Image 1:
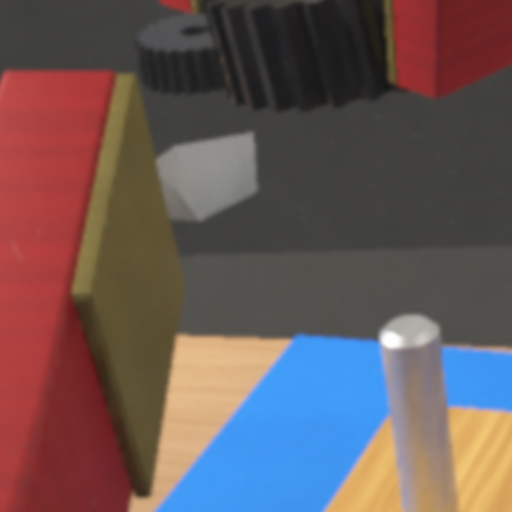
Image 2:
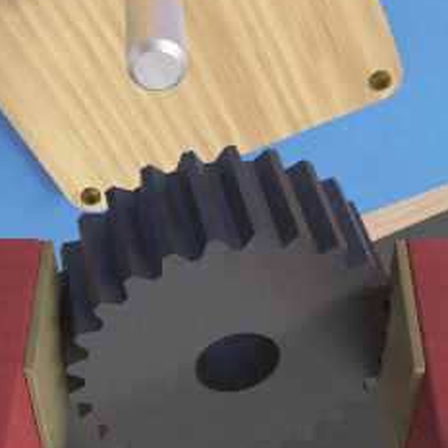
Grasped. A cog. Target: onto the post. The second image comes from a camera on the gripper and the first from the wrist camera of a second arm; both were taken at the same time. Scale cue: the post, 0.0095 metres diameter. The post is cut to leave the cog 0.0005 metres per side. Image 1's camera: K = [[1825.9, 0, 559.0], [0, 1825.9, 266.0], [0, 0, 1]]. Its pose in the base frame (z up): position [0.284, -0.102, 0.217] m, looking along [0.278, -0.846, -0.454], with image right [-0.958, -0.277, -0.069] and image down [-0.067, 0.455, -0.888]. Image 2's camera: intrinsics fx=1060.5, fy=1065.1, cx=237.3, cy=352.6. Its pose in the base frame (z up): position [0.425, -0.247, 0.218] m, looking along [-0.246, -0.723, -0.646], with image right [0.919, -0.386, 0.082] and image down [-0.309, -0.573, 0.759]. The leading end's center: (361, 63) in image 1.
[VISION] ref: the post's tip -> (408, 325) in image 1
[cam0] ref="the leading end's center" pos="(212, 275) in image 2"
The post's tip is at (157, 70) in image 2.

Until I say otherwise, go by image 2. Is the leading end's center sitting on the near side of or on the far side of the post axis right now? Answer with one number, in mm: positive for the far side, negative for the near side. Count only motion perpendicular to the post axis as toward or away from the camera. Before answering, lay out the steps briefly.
Image 2: leading end at (212, 275), post at (157, 70)
Image 1: leading end at (361, 63), post at (408, 325)
Let g be the gap along the axis, d the offset away from image 2's camera, and s the offset to the right in image 2
s ≈ 5.6 mm
In image 2 it looks 25.9 mm out along the axis: 0.57 g + 0.82 d - 0.02 s = 25.9
In image 1 it looks 40.0 mm out along the axis: 0.88 g + 0.33 d + 0.34 s = 40.0
Solving: g = 42.5 mm, d = 2.2 mm
=> 2.2

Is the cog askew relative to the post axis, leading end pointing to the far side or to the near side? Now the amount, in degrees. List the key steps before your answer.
Leading end at (212, 275)
10 mm back along its center line: (228, 331)
If it were straight, that would be at (217, 333)
The difference has a component of 1.1 px to the near side
At about 5.38 px/mm, that's 1.1 / 5.38 = 0.2 mm
Its rear end leans asin(0.2 / 10) = 1° that way, so its leading end points to the far side
=> 1° to the far side

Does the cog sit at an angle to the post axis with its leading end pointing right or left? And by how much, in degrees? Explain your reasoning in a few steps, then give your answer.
Leading end at (212, 275)
10 mm back along its center line: (228, 331)
If it were straight, that would be at (217, 333)
The difference has a component of 10.8 px right
At about 8.08 px/mm, that's 10.8 / 8.08 = 1.3 mm
Its rear end leans asin(1.3 / 10) = 7° that way, so its leading end points left
=> 7° left

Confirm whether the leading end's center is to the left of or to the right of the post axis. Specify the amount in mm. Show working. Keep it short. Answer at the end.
Leading end at (212, 275), post at (157, 70)
Gap along the axis ≈ 42.4 mm
Pushed straight on, it lands at (194, 80)
Its miss has a component of 36.0 px right
Scale that way ≈ 6.47 px/mm
Offset = 36.0 / 6.47 = 5.6 mm
=> 5.6 mm right
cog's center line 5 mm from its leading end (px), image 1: (353, 32)
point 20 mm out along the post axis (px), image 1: (394, 211)
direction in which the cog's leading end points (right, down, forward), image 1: [0.19, 0.90, 0.39]
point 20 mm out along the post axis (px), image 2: (161, 153)
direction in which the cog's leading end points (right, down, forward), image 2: [-0.21, -0.73, 0.65]
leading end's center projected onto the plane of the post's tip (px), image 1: (392, 311)
